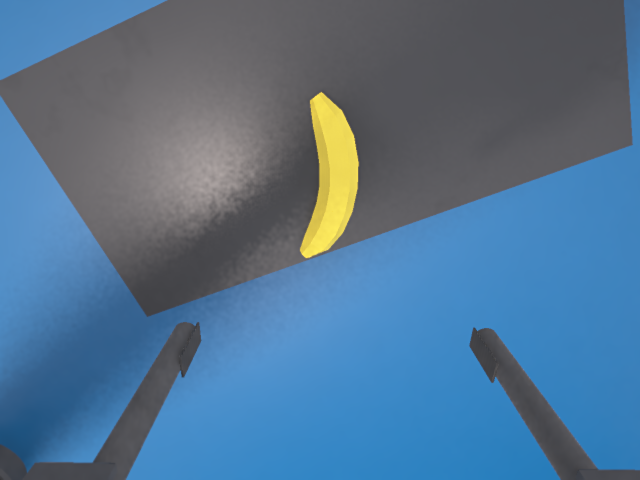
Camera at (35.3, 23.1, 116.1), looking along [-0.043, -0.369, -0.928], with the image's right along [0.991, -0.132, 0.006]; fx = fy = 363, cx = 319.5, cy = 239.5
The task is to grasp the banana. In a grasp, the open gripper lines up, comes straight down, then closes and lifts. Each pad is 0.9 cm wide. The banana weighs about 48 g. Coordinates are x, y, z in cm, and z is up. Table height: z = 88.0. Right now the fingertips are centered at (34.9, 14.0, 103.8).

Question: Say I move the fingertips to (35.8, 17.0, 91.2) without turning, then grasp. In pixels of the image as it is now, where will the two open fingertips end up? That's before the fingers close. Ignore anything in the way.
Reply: (256, 184) and (414, 188)

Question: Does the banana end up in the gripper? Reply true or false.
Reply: false

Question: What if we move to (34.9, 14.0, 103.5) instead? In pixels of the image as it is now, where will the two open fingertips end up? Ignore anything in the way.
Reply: (202, 326) and (468, 332)

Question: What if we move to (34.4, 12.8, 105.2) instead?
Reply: (184, 382) and (472, 386)

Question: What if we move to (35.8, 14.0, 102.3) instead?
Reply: (230, 309) and (478, 314)

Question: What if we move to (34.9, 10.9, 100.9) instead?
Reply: (232, 348) and (447, 352)

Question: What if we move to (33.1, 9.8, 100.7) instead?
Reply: (205, 365) and (412, 369)

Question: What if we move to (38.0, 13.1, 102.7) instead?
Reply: (283, 325) and (533, 330)

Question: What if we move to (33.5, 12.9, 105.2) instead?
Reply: (162, 383) and (449, 388)
